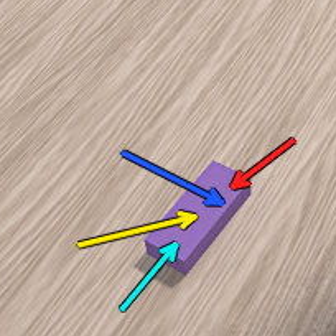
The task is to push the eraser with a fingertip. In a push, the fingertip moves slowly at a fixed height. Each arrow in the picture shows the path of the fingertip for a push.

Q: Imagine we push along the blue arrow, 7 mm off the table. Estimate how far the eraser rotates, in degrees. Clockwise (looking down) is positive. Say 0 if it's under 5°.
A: 36
